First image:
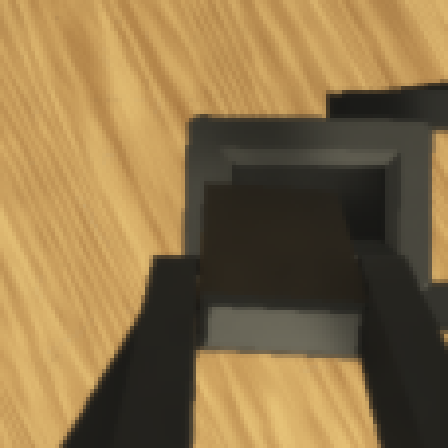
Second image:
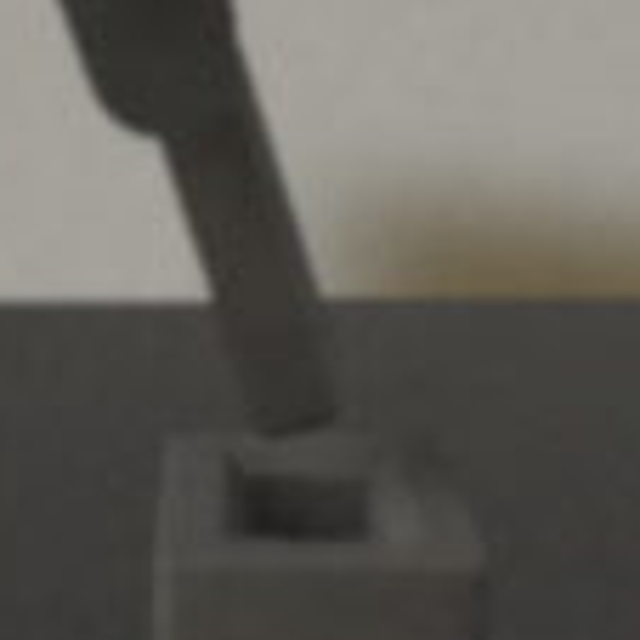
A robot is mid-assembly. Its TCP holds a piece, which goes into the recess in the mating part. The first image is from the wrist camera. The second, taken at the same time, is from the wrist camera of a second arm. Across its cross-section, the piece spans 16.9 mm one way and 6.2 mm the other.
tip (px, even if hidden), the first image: (268, 206)
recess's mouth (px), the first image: (308, 201)
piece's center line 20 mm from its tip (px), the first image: (275, 262)
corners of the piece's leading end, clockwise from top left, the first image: (212, 187), (327, 195), (323, 225), (209, 218)
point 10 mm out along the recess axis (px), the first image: (308, 200)
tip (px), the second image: (302, 398)
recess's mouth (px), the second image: (314, 490)
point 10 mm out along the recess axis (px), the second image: (318, 360)
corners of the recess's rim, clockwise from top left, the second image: (246, 452), (371, 454), (393, 534), (248, 532)
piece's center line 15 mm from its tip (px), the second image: (243, 216)
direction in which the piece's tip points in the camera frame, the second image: [0.30, 0.90, 0.31]
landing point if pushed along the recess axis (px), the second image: (301, 471)
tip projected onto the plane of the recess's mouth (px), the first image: (270, 206)

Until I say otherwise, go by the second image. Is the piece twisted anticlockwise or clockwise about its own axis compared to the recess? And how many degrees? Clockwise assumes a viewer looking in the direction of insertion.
4° clockwise

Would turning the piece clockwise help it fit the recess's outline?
No.

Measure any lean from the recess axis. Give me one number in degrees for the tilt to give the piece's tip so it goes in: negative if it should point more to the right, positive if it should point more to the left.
+19°

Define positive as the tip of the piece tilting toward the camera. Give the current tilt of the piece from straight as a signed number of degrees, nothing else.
-6

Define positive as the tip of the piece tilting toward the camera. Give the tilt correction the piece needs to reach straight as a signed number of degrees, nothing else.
6

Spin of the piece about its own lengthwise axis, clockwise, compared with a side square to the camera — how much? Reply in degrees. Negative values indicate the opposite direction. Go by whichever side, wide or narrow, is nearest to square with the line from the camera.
7

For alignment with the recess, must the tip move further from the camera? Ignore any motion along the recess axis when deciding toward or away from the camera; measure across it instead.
no

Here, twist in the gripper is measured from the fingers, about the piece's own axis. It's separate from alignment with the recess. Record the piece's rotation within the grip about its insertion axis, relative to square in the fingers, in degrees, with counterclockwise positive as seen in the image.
-4°

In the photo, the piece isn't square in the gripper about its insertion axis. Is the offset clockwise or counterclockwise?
Clockwise
